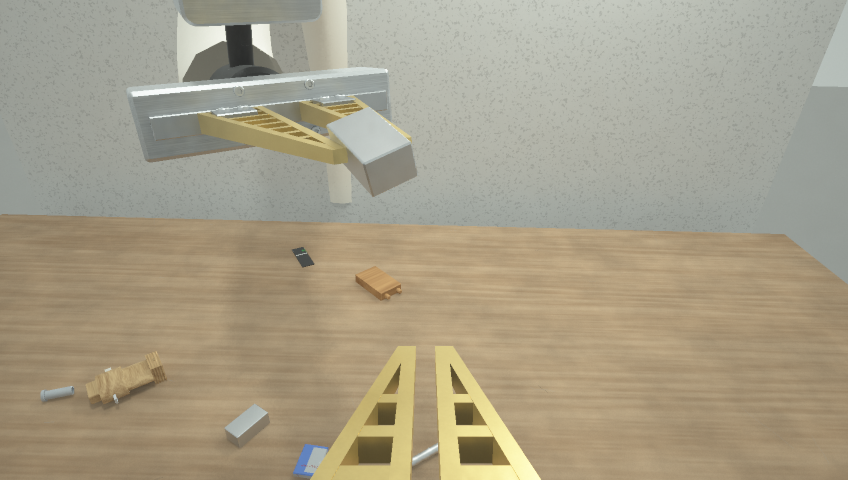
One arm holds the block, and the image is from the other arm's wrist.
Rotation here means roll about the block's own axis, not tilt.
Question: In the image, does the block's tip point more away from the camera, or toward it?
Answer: Toward
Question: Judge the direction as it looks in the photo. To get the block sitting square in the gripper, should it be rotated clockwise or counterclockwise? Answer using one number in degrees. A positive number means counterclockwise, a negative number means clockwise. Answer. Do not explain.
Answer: -16
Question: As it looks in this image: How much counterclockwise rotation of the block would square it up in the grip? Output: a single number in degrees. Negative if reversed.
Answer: -16
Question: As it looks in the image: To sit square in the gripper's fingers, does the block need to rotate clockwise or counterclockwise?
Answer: Clockwise
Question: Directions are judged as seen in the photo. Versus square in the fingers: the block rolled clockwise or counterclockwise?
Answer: Counterclockwise
